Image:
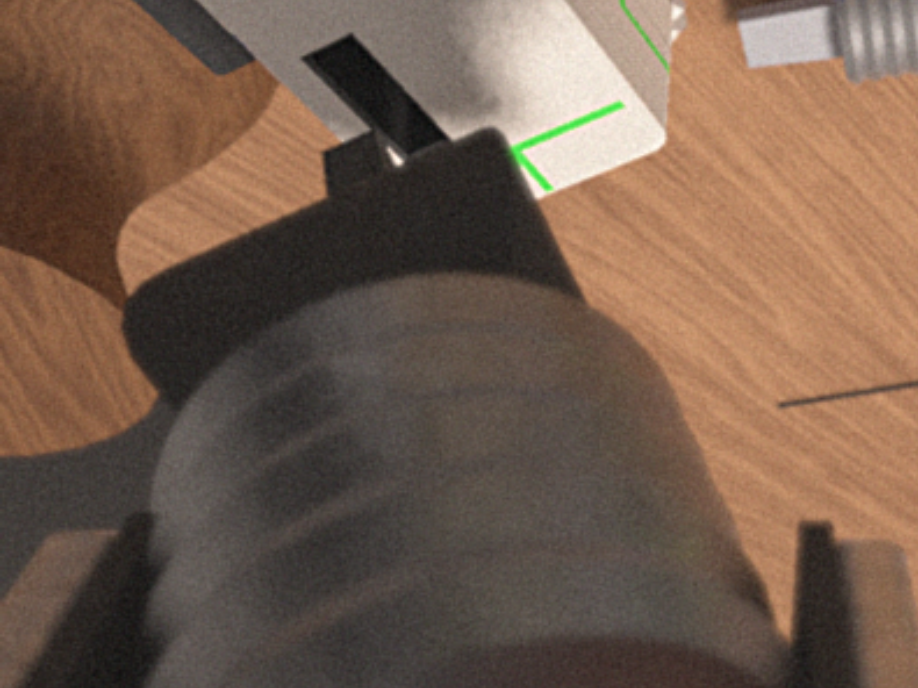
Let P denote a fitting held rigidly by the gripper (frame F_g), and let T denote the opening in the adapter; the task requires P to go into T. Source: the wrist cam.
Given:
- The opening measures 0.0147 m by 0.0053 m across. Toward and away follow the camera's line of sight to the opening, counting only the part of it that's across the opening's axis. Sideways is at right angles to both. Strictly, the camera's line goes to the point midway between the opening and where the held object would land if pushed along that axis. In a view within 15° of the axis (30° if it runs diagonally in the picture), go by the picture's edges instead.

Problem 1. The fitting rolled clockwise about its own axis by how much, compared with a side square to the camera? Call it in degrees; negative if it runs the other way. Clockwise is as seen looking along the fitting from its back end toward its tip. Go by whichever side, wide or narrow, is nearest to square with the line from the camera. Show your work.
Across its tip, its midline runs from (359, 209) to (408, 187)
Square to the camera, that would run from (357, 203) to (411, 193)
So it's rolled about 16° anticlockwise
So: -16

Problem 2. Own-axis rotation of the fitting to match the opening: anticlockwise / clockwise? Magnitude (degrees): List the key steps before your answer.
Across its tip, its midline runs from (359, 209) to (408, 187)
Matched to the opening, that would run from (362, 213) to (405, 182)
So it's rolled about 13° clockwise
So: 13° anticlockwise

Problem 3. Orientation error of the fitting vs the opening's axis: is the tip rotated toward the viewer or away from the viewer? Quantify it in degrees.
19° away

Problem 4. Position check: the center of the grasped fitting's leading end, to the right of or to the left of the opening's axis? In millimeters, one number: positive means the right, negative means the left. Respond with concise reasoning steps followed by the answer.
Tip at (384, 198), opening at (379, 101)
Gap along the axis ≈ 12.2 mm
Pushed straight in, it lands at (410, 111)
Its miss has a component of 32.3 px to the right
Scale that way ≈ 10.58 px/mm
Offset = 32.3 / 10.58 = 3.1 mm
So: 3.1
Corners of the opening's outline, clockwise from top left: (307, 59), (351, 38), (447, 141), (406, 159)
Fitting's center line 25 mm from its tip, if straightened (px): (313, 429)
